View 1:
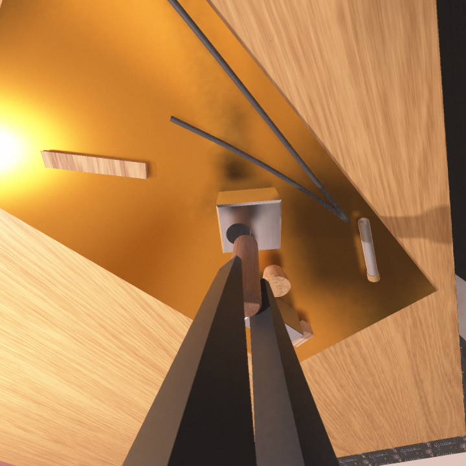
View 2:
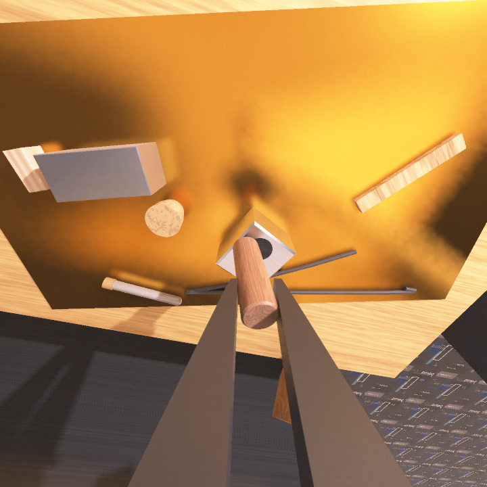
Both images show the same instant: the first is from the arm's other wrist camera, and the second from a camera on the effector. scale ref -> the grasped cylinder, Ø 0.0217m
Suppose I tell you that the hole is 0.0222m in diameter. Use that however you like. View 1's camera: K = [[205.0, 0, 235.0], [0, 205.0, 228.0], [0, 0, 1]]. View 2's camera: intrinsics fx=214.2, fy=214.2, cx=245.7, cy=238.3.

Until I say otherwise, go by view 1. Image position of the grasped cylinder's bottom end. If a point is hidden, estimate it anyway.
[245, 245]

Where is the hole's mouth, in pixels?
[238, 234]

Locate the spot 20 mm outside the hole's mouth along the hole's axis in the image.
[239, 246]

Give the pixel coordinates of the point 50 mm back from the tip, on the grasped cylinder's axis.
[244, 279]

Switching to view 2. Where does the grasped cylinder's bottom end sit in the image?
[245, 247]

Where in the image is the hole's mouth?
[259, 249]

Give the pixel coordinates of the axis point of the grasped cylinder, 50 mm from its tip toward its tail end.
[254, 287]

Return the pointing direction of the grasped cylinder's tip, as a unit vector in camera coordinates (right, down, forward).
[-0.12, -0.48, 0.87]

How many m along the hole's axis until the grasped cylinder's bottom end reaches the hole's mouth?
0.0013 m

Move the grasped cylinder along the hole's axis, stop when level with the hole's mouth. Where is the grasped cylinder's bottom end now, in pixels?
[245, 246]

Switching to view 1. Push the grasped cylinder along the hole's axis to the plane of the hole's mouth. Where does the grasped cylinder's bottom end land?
[245, 244]

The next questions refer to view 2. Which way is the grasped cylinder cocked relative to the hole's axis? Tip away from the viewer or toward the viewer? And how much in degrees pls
Toward, 1.2°

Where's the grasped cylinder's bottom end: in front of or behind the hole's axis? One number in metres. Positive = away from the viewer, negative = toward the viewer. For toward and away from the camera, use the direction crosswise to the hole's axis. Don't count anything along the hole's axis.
-0.0035

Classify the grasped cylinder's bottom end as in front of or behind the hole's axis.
In front

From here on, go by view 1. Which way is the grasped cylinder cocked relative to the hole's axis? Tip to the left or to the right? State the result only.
Right

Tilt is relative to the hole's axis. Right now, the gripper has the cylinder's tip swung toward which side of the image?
Right
